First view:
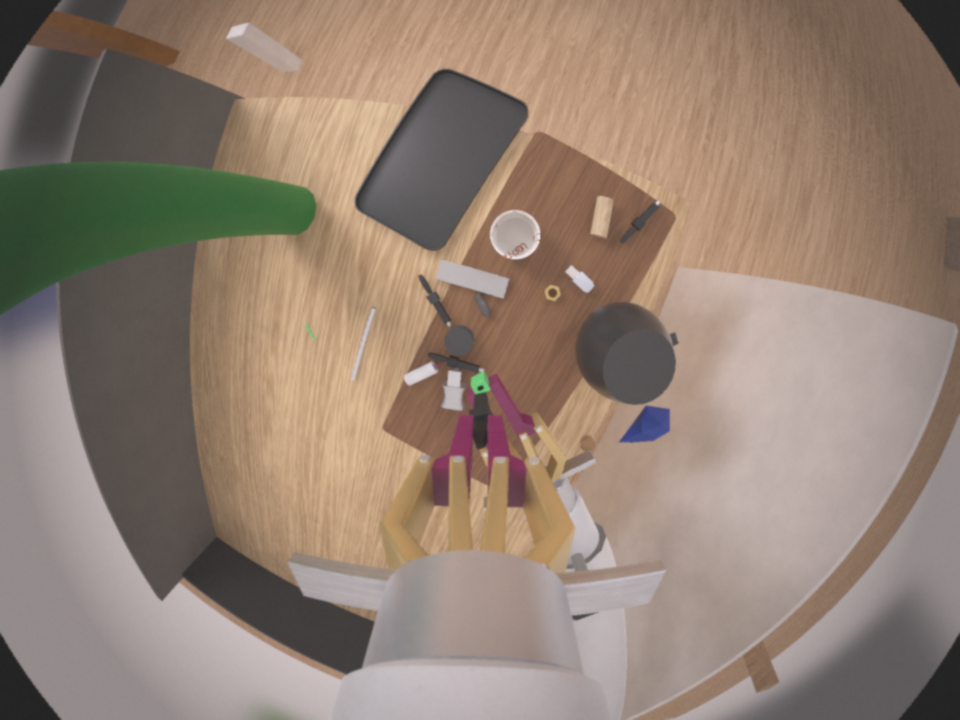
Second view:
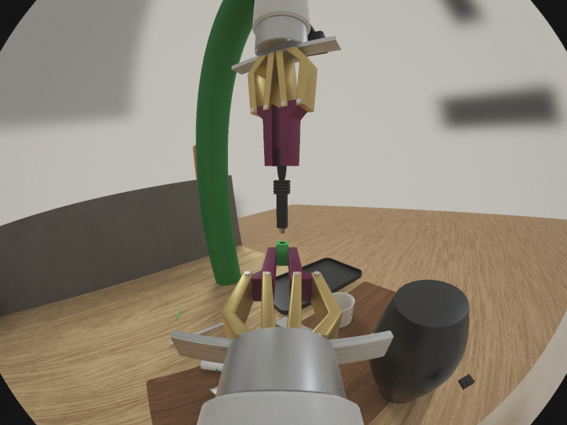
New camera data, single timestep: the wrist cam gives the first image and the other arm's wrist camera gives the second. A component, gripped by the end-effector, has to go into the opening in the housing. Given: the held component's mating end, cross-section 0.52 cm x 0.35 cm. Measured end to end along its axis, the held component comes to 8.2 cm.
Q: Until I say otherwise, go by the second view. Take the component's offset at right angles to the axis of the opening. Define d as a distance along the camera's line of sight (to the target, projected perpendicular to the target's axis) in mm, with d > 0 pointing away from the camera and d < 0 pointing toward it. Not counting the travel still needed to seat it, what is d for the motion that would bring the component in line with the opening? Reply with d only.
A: 1.9

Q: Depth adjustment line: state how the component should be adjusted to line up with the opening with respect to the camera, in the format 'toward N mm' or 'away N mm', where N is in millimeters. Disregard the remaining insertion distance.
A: away 1.9 mm
